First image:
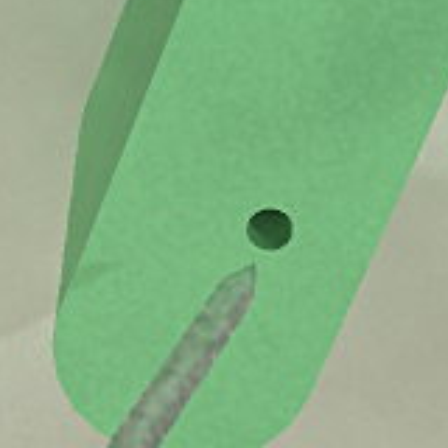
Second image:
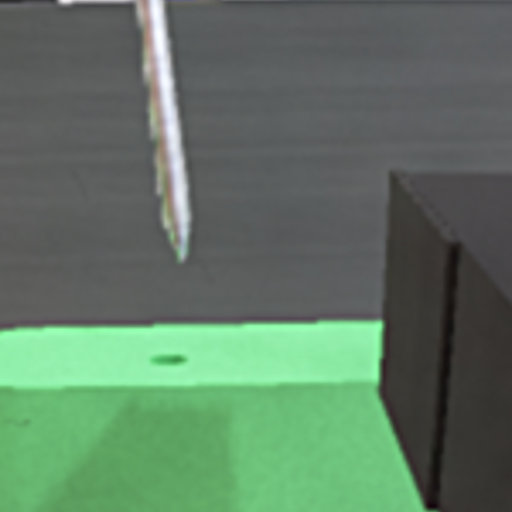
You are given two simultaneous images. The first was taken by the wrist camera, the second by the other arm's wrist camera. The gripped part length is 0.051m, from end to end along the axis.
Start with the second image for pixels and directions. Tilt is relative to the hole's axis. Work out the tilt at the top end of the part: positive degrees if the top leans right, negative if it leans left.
-6°
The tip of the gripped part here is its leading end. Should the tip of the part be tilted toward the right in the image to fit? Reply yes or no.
no
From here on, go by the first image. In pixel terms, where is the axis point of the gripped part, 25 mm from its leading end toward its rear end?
[142, 432]
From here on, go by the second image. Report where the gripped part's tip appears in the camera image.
[182, 260]
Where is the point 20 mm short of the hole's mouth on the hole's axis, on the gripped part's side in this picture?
[163, 173]
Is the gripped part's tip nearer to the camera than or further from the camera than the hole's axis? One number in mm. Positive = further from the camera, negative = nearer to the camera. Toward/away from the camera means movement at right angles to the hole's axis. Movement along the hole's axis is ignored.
2.5
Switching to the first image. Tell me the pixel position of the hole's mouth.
[269, 229]
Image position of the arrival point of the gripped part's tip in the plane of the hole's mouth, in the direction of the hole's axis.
[250, 204]
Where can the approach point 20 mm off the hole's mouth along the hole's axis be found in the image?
[281, 358]
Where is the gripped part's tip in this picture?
[254, 265]
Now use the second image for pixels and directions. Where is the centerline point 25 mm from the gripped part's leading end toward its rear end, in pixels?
[154, 39]
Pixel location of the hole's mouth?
[168, 359]
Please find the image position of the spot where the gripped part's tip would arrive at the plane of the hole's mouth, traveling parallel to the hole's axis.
[184, 353]
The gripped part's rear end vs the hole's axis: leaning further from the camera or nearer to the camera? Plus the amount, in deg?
Further, 20°
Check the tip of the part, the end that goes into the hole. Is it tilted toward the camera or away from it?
Toward the camera
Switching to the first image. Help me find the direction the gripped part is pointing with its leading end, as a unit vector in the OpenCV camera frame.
[0.38, -0.23, 0.89]
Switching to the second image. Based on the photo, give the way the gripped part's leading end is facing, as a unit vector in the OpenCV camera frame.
[0.12, 0.97, -0.20]
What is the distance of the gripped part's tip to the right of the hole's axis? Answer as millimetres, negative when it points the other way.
1.7
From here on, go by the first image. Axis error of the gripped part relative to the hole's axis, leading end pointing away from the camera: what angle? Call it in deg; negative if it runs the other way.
3
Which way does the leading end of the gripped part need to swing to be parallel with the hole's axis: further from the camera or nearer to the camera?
Nearer
